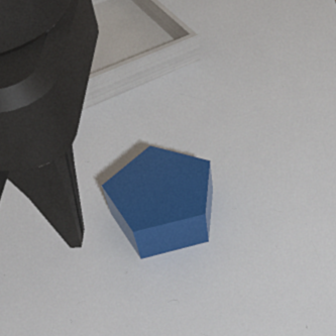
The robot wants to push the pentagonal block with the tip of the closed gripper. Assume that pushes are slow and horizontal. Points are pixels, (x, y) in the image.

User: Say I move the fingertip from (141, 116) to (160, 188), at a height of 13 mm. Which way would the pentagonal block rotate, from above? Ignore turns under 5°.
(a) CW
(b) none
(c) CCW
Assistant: b

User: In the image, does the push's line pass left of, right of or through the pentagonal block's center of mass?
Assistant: Through it

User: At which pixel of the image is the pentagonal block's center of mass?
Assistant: (163, 200)

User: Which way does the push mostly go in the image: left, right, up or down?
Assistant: down
